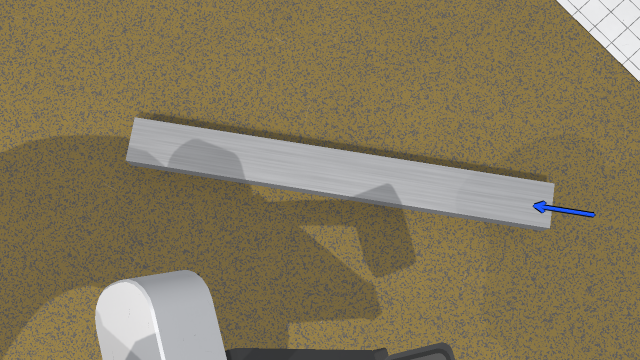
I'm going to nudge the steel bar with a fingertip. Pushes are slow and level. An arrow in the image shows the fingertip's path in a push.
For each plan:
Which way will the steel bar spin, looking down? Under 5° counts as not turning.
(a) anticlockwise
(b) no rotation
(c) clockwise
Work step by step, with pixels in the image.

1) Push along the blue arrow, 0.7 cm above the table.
Center of mass: (339, 174)
Path: (593, 214) to (535, 205)
The line of the push goes through the center of mass.
That leaves almost no lever to turn it.
Answer: b
